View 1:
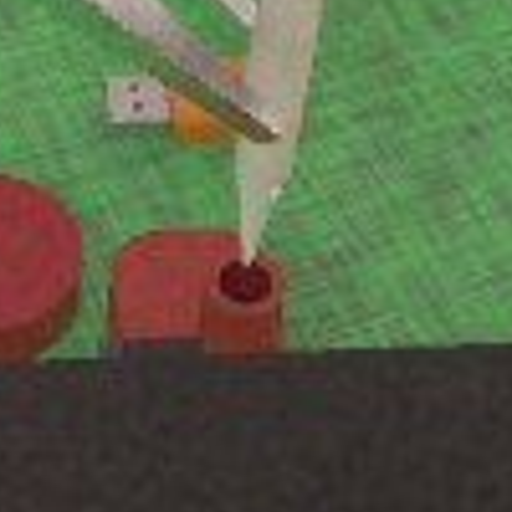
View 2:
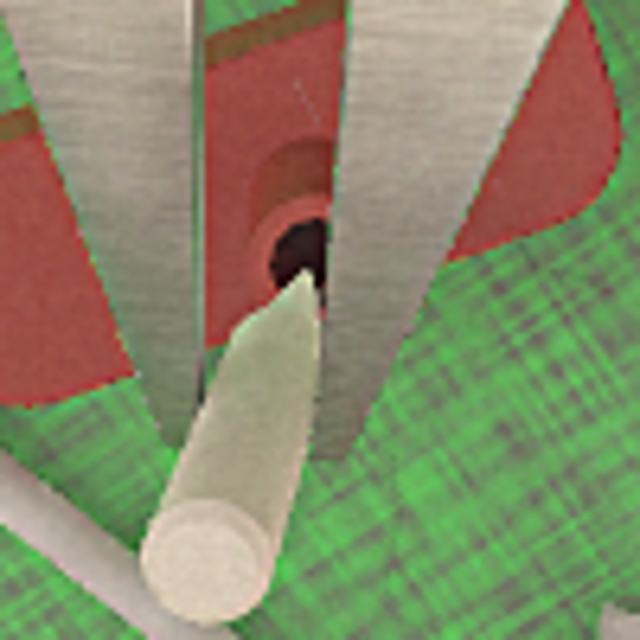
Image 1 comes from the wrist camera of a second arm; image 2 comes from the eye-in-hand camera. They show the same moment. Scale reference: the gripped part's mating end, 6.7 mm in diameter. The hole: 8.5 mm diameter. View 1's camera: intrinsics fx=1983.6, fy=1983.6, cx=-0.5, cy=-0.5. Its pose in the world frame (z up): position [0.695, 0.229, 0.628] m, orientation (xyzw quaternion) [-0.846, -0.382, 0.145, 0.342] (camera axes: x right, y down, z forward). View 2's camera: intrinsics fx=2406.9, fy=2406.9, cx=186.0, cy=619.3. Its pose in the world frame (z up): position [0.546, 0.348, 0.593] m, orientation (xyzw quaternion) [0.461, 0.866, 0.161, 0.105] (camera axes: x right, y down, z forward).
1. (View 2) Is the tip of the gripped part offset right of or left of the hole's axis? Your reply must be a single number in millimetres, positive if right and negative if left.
-1.0
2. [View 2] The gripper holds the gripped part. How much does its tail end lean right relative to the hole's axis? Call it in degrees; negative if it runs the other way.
-6
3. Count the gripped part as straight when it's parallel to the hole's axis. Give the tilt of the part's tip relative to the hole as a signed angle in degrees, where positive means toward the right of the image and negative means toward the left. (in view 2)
+6°
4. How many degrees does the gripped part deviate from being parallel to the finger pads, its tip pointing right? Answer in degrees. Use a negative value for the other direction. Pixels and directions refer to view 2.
3
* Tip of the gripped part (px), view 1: (247, 260)
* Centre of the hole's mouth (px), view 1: (245, 281)
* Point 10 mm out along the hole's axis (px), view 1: (252, 243)
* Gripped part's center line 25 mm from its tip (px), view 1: (261, 170)
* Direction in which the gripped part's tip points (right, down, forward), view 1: [0.01, 0.62, 0.78]
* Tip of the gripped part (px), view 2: (306, 278)
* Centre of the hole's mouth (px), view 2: (315, 264)
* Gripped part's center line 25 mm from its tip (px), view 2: (280, 353)
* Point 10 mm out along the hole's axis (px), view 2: (317, 291)
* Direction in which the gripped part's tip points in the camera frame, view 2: [0.13, -0.37, 0.92]
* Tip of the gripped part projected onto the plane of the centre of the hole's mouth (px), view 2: (305, 260)
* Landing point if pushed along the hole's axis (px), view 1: (242, 286)
